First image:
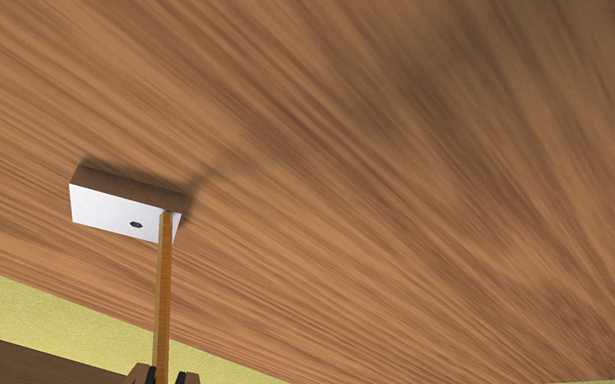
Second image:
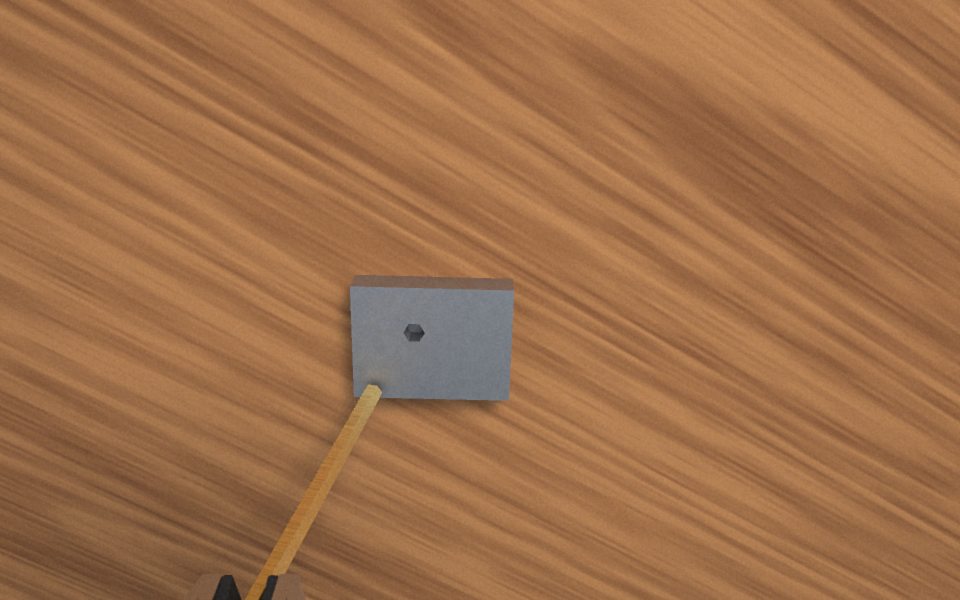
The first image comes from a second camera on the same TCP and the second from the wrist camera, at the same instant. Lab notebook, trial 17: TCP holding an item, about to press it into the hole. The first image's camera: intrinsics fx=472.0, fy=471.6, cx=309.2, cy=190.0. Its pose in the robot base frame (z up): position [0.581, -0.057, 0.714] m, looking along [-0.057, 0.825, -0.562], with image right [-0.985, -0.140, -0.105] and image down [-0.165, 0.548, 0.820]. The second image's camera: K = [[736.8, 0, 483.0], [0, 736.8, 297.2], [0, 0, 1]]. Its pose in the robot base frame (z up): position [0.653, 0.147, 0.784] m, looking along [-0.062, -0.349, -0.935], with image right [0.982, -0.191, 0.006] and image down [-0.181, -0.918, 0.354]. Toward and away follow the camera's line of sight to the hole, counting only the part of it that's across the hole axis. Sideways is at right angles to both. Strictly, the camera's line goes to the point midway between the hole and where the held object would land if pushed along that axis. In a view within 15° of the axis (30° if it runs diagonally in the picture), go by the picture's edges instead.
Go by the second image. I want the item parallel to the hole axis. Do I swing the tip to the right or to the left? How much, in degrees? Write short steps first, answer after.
Tip at (373, 390)
50 mm back along its center line: (268, 579)
If it were straight, that would be at (330, 543)
The difference has a component of 53.6 px to the left
At about 6.42 px/mm, that's 53.6 / 6.42 = 8.3 mm
Its tail end leans asin(8.3 / 50) = 10° that way, so its tip points to the right
So: 10° left

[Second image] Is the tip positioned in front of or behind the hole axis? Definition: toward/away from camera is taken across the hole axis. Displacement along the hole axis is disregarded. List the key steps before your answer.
The second image: tip at (373, 390), hole at (414, 332)
The first image: tip at (166, 214), hole at (136, 224)
Let g be the gap along the axis, d the offset away from the second image's camera, and s the offset to the right in the second image
s ≈ -5.4 mm
In the second image it looks 14.1 mm out along the axis: 0.41 g + 0.91 d + 0.04 s = 14.1
In the first image it looks -5.7 mm out along the axis: 0.9 g - 0.43 d - 0.06 s = -5.7
Solving: g = 0.7 mm, d = 15.4 mm
So: behind

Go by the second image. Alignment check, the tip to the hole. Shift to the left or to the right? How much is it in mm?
5.4 mm right

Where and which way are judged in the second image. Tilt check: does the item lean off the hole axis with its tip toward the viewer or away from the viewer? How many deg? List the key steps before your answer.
Tip at (373, 390)
50 mm back along its center line: (268, 579)
If it were straight, that would be at (330, 543)
The difference has a component of 55.9 px away from the viewer
At about 5.08 px/mm, that's 55.9 / 5.08 = 11.0 mm
Its tail end leans asin(11.0 / 50) = 13° that way, so its tip points toward the viewer
So: 13° toward

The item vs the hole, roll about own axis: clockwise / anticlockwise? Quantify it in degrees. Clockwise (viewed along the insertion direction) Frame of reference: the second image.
1° anticlockwise

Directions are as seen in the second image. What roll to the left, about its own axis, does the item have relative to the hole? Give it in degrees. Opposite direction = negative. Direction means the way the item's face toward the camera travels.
1

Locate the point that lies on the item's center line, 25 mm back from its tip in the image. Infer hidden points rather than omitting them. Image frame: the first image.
(163, 284)

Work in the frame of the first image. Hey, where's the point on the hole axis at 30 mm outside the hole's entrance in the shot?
(105, 310)

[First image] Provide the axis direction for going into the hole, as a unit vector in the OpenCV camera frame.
[0.10, -0.82, 0.56]

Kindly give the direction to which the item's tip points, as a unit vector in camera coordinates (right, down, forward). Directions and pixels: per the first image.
[-0.16, -0.76, 0.63]

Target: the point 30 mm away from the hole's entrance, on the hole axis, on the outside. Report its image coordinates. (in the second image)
(400, 401)

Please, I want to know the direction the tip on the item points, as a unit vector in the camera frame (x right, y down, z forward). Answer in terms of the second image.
[0.21, -0.50, 0.84]

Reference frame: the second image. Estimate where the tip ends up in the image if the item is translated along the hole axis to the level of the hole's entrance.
(374, 389)

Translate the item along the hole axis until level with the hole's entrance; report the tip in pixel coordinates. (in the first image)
(166, 213)
